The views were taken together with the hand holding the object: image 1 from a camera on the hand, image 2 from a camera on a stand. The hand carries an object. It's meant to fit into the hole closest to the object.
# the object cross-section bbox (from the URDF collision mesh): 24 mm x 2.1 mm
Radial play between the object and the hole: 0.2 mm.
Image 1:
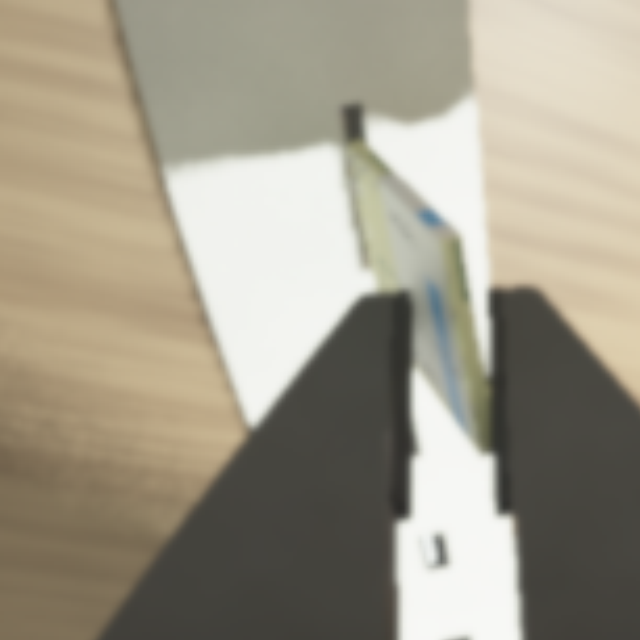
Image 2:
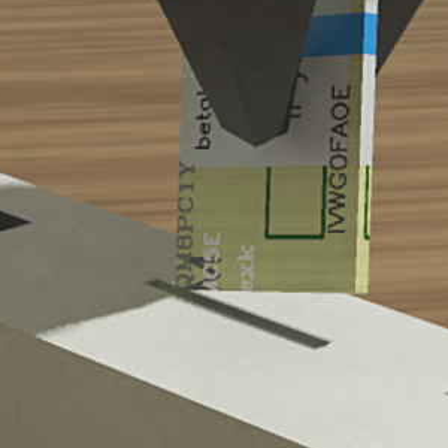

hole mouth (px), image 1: (364, 190)
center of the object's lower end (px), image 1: (372, 234)
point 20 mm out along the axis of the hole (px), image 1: (383, 303)
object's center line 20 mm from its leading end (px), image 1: (428, 302)
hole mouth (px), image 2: (235, 311)
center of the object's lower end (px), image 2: (268, 292)
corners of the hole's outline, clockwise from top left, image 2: (144, 282), (158, 277), (332, 341), (317, 346)
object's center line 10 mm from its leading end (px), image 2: (271, 197)
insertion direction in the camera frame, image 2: [-0.04, 0.91, 0.41]
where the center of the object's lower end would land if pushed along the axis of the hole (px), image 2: (265, 321)
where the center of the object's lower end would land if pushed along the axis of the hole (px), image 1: (369, 217)
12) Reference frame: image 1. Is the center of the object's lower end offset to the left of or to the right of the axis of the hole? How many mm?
0.1 mm right
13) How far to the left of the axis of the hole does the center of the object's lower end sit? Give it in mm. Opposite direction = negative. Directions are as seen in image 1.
-0.1
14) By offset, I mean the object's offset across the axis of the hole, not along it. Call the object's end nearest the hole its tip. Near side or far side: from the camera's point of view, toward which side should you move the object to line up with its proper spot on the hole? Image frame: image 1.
Near side
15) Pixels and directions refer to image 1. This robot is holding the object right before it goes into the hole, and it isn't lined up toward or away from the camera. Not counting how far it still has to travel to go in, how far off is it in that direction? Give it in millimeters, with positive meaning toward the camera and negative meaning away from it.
-4.1 mm
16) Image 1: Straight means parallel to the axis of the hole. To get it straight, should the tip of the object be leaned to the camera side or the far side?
Lean it 15° to the camera side.
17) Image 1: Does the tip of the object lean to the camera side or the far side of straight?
It leans to the far side, by 15°.
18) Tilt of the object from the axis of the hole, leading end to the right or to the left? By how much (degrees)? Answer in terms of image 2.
4° right
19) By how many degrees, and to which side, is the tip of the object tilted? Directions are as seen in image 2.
4° to the right
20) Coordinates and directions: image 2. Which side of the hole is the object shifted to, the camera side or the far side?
The camera side, 2.5 mm.
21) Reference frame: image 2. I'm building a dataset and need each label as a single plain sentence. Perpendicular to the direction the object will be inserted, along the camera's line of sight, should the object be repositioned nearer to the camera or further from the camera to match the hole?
It should be repositioned further from the camera.
